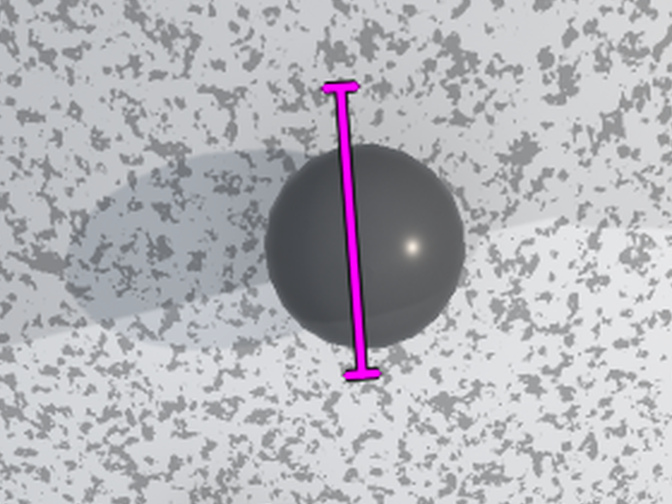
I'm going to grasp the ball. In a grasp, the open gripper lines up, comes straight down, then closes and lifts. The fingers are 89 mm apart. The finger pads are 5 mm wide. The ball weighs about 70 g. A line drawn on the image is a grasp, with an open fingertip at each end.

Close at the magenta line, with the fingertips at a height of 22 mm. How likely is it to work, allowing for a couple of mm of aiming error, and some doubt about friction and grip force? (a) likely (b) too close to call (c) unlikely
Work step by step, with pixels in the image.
Open fingertips: (340, 87) and (362, 374)
Way in: clear.
The fingers overlap it by 38 mm from their tips.
Width at the pads: 59 mm
Once gripped, the pads press on it head-on.
Weight: about 70 g
Center of mass: (364, 248), 5 mm horizontally from the middle of where it's gripped
The pads can hold that.
Answer: a
